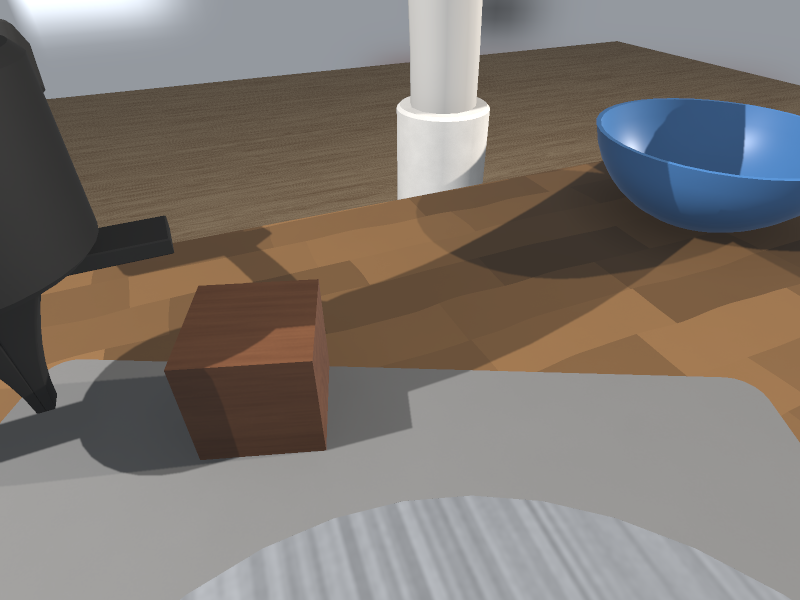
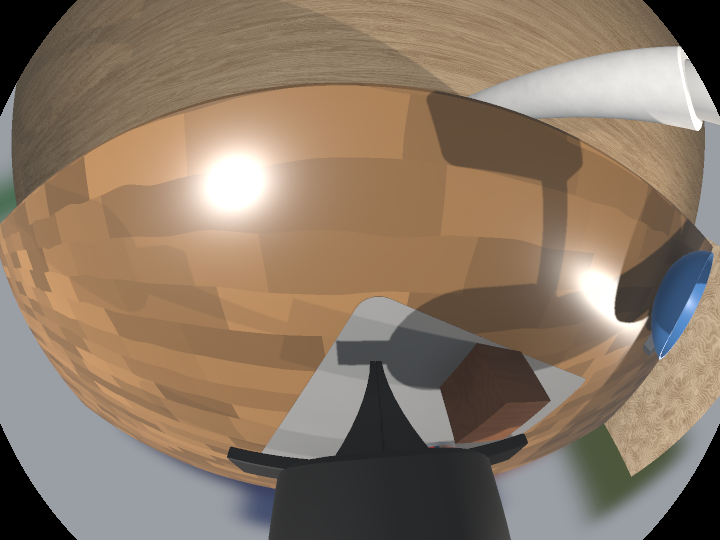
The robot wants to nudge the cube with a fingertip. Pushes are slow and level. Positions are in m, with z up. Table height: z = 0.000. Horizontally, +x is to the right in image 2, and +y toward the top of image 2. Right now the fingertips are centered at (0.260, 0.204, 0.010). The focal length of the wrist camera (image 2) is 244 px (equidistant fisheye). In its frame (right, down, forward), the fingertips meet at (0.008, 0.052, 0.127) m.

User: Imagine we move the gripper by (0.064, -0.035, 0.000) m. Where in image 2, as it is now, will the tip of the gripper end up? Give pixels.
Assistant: (464, 390)

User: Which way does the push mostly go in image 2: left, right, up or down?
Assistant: right

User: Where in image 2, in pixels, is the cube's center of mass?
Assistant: (493, 395)

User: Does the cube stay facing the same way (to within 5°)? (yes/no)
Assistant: no
